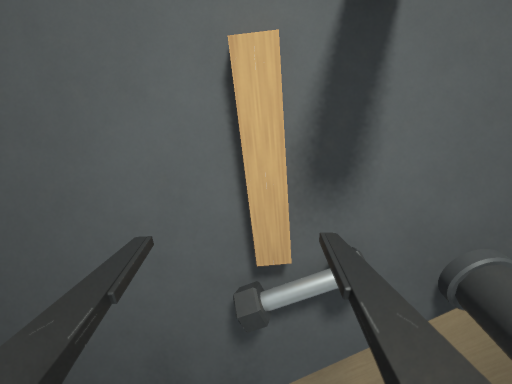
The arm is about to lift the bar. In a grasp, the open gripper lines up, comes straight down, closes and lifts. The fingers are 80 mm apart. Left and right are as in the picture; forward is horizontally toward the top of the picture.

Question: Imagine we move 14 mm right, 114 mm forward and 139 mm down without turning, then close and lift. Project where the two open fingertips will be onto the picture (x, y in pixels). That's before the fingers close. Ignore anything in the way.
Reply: [211, 24] and [308, 22]

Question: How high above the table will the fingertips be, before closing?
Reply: 12 mm

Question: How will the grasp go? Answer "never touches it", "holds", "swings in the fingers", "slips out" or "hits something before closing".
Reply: never touches it
